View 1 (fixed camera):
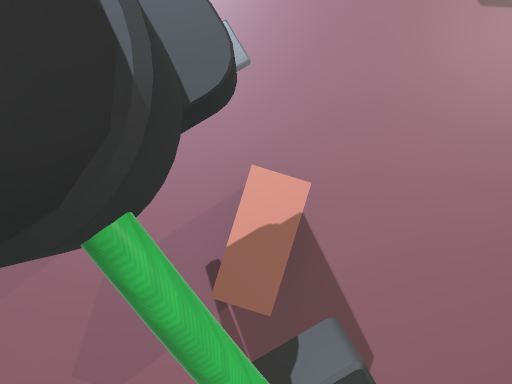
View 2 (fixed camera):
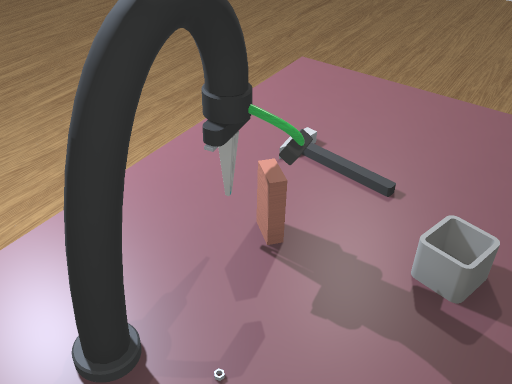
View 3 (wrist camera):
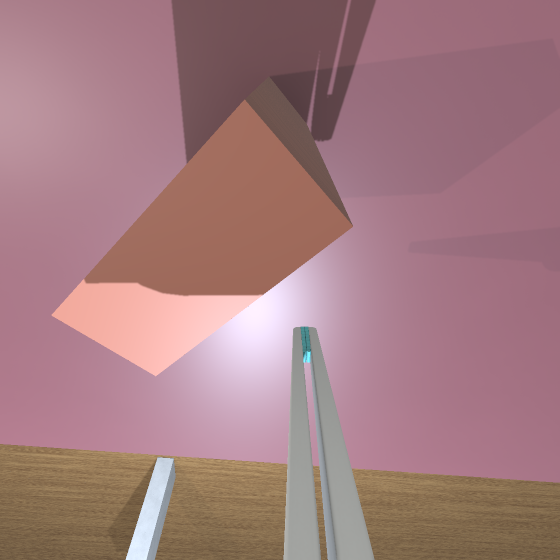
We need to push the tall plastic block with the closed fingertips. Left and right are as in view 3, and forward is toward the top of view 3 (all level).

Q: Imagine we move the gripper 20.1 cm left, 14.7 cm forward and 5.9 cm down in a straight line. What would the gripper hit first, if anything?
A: The tall plastic block
